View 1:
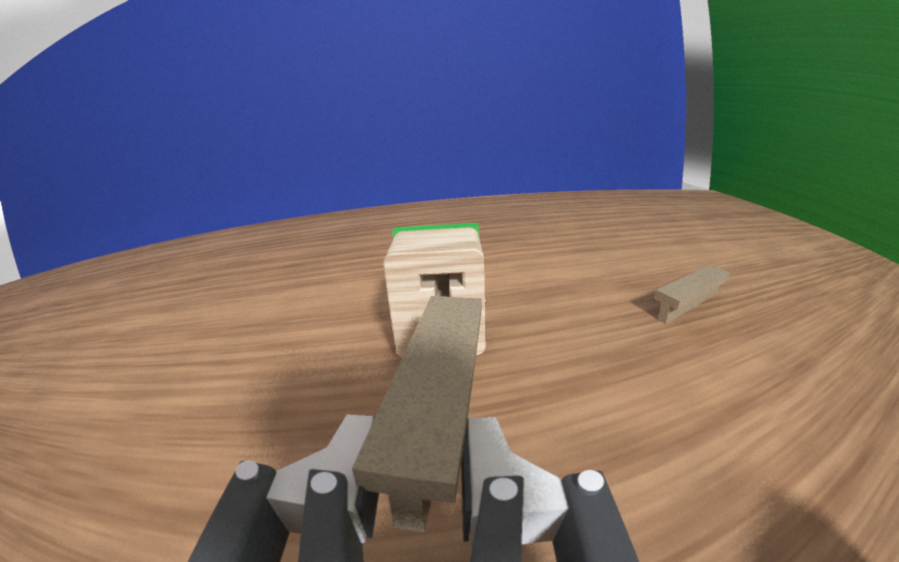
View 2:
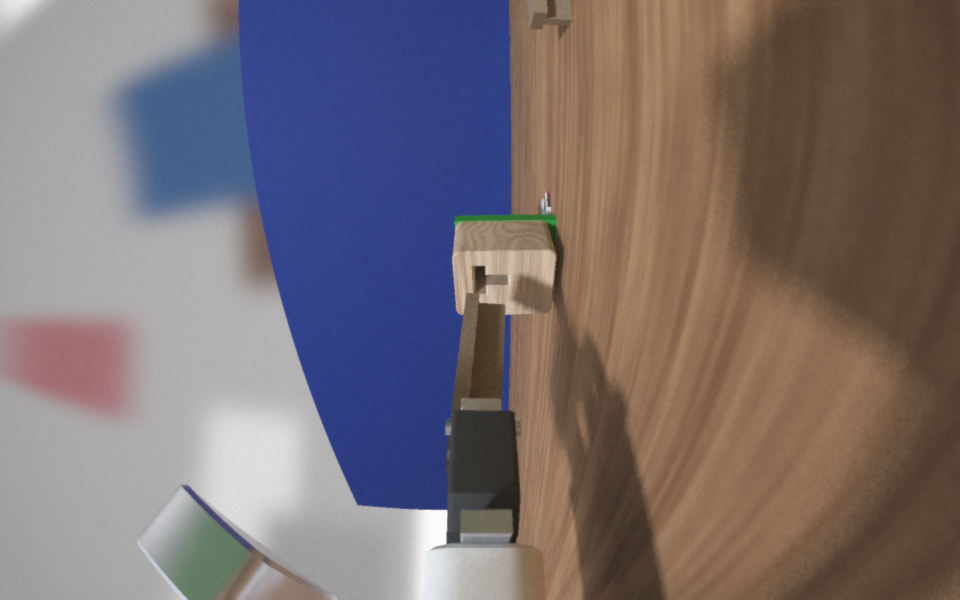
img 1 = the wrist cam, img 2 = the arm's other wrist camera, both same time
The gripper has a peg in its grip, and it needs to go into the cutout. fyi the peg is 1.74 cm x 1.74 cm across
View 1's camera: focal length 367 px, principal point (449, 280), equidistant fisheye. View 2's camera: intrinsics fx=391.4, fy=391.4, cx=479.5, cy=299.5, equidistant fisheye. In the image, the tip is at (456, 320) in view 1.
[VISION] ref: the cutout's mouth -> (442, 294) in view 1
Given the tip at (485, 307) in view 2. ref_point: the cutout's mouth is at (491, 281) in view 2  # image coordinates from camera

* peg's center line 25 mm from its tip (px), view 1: (446, 358)
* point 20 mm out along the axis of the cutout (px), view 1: (441, 318)
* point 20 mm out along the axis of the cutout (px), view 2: (492, 306)
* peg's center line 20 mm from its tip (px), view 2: (482, 343)
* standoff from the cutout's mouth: 28 mm
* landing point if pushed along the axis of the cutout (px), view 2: (485, 272)
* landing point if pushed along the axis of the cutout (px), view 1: (455, 286)
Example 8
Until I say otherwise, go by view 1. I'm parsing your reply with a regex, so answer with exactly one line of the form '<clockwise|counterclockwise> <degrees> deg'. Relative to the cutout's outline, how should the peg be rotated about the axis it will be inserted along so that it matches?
counterclockwise 3 deg
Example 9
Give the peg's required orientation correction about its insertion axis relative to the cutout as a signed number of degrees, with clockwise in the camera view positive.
-3°
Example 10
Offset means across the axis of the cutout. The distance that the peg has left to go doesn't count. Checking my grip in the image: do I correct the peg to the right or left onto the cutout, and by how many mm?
Left, 5 mm
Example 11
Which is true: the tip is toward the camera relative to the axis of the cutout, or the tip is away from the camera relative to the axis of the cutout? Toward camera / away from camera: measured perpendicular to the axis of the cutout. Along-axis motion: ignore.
toward
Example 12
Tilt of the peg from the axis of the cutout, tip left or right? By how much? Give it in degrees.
right, 8 degrees
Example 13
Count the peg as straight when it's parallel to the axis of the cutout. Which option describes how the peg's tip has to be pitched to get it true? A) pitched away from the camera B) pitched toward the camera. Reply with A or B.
B
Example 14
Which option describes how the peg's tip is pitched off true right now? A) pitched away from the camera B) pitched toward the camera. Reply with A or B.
A
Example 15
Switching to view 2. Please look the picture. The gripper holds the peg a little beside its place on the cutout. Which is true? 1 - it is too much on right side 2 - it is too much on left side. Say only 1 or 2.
2
